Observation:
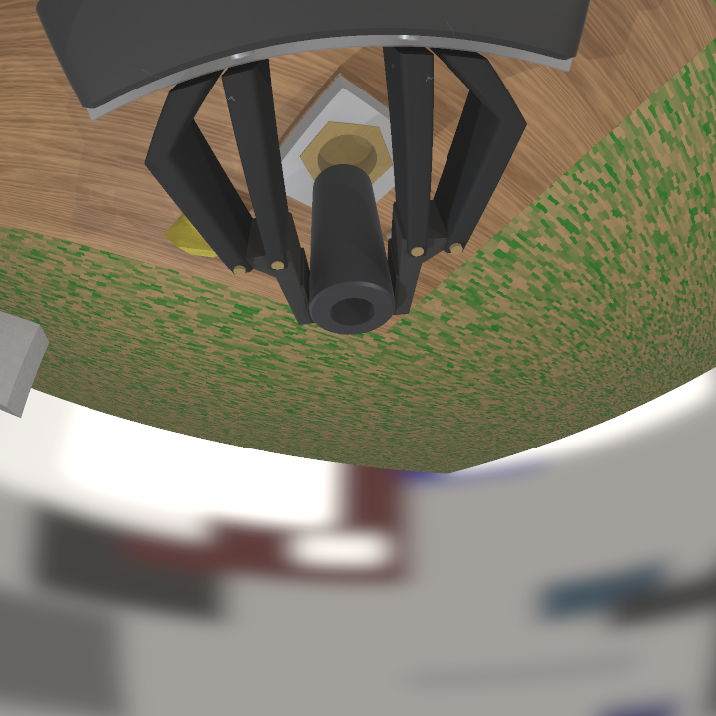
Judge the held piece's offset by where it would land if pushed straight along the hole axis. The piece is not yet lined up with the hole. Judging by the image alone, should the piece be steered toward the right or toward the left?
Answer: Toward the right
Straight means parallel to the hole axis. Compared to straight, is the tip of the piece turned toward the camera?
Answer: No
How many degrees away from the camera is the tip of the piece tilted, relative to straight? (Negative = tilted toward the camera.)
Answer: 3.8°
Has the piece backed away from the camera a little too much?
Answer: Yes
